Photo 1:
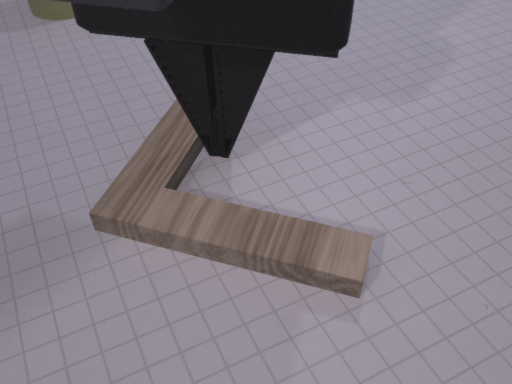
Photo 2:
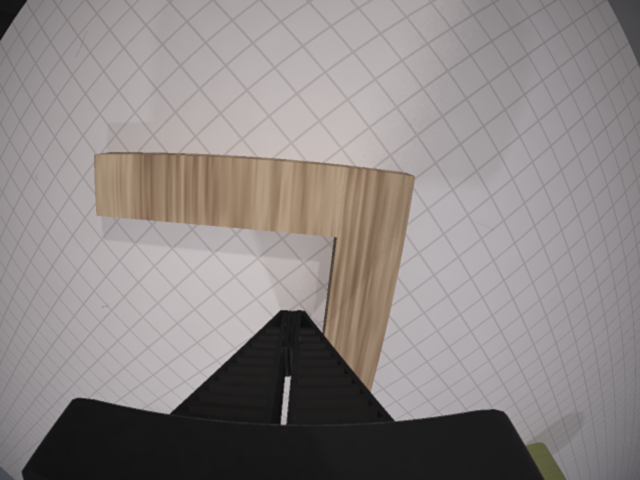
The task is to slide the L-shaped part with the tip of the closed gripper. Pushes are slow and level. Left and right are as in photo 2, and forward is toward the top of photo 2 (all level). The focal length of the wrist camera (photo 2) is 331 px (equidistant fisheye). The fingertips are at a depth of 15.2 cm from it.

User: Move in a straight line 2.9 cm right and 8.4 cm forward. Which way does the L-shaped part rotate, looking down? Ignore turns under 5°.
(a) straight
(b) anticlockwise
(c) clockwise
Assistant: b

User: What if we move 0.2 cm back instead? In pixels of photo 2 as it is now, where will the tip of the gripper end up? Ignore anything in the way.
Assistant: [293, 328]
